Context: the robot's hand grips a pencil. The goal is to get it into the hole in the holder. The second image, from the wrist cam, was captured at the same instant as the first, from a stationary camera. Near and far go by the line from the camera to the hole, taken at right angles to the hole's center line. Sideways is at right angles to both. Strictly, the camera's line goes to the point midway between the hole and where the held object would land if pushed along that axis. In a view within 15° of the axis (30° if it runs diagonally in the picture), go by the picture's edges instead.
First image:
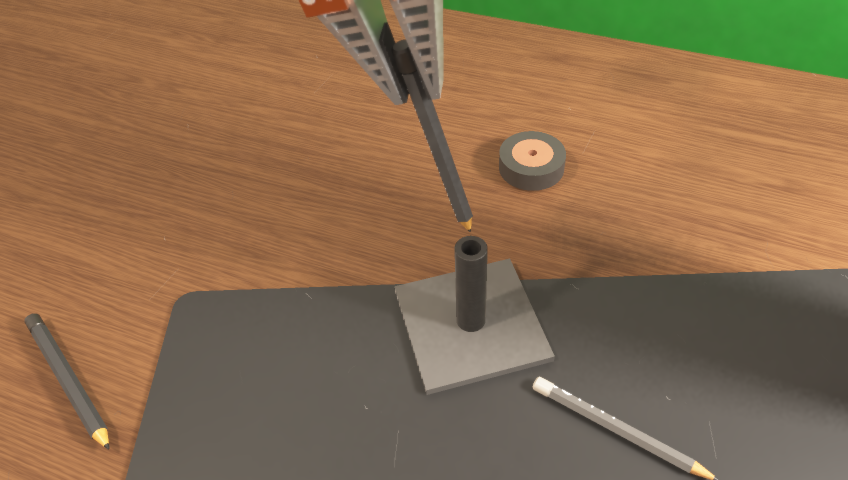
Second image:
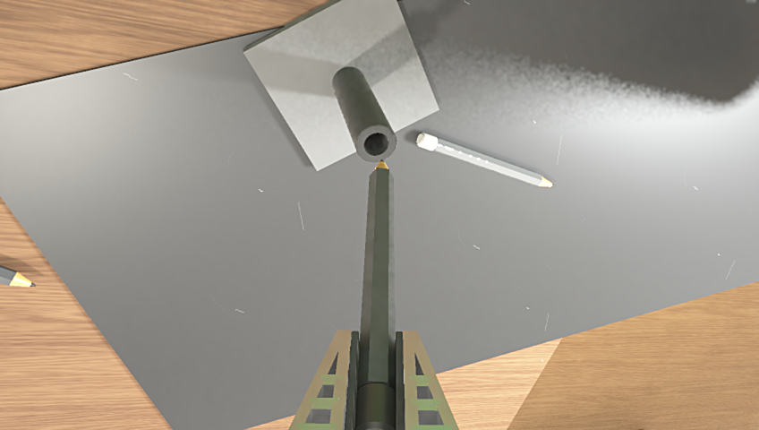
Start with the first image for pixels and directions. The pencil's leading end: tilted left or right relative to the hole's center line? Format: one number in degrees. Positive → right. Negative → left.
13.7
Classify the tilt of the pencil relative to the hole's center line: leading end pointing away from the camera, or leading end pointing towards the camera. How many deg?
0.0°
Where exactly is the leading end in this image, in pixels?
(469, 231)
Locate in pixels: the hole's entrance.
(471, 247)
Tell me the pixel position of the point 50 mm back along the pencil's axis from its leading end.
(444, 163)
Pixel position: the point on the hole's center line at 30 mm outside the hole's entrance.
(471, 209)
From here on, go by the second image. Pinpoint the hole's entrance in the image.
(376, 144)
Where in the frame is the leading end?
(382, 160)
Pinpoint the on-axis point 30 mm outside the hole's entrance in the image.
(393, 181)
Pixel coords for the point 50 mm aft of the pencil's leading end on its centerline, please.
(380, 241)
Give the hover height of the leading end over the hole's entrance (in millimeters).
13 mm
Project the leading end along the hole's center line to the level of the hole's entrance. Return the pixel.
(375, 144)
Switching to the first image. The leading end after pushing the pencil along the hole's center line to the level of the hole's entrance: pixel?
(469, 247)
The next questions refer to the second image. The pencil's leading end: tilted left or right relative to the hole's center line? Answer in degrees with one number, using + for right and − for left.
13.2
